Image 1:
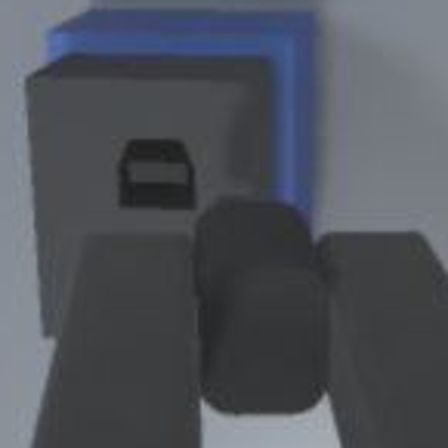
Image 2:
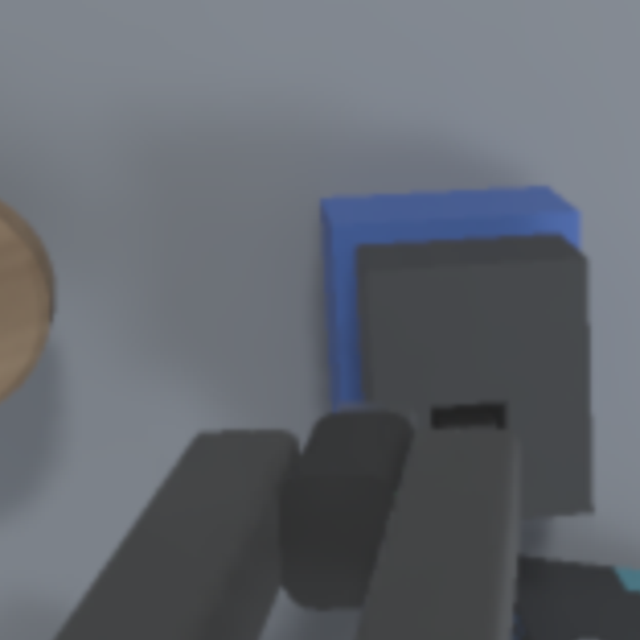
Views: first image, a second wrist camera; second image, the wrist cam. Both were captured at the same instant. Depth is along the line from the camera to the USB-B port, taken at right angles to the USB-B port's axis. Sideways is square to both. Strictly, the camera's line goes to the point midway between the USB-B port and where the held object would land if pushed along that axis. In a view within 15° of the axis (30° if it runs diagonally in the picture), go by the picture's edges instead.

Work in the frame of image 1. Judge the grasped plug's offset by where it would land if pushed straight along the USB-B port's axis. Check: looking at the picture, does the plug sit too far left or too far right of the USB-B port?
Too far right
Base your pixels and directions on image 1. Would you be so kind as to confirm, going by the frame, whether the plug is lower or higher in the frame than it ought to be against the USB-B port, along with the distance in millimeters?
Lower, 3.4 mm
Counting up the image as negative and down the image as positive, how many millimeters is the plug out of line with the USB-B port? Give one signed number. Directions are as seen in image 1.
+3.4 mm
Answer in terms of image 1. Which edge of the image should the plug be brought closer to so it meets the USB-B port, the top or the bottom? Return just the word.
top
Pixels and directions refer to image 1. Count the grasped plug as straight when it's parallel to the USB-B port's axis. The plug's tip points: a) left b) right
a
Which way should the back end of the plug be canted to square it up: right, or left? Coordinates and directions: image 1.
It should be canted left.
